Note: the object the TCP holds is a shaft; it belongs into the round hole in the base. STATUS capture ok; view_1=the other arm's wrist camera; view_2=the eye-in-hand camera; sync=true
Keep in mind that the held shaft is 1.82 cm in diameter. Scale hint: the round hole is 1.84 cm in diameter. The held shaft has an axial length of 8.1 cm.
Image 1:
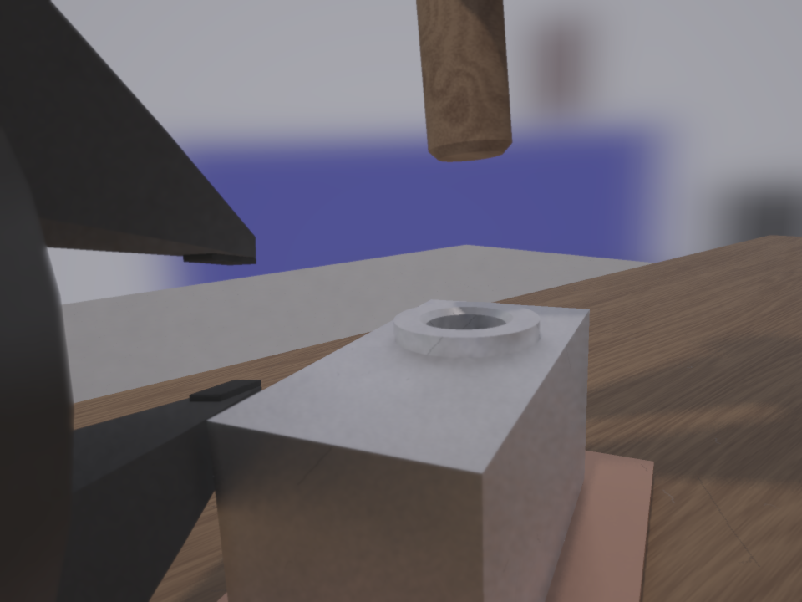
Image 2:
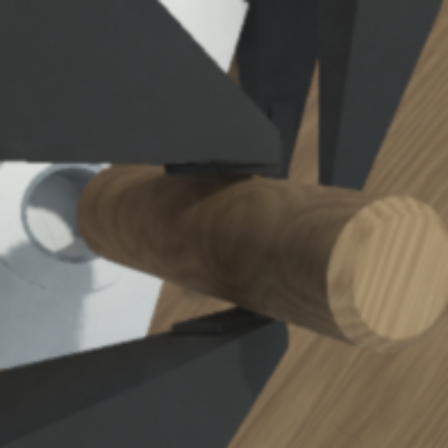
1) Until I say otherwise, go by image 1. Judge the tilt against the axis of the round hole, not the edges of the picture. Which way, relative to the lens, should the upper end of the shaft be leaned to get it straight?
Toward the lens
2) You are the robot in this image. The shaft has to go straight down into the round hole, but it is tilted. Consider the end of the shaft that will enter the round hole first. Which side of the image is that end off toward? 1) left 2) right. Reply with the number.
2
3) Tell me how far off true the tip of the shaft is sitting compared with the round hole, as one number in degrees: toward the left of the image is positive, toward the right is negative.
-3°
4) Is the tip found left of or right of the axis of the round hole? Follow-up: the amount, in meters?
Right, 0.0016 m
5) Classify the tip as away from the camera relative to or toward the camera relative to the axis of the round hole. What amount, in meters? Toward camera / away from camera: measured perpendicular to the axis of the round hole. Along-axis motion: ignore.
Away, 0.0004 m
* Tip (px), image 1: (470,156)
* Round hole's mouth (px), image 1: (465,317)
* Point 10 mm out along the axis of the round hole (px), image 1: (465,274)
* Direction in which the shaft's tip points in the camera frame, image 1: [0.09, 0.99, 0.11]
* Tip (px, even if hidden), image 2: (126,212)
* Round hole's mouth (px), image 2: (77,211)
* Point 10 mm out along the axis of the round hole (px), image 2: (91,210)
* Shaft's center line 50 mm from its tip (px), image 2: (268,245)
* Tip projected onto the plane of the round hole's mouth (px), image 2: (69,213)
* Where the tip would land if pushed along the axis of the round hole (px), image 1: (472,316)
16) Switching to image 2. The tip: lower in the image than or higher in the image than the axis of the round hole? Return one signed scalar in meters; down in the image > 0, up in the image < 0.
0.0005
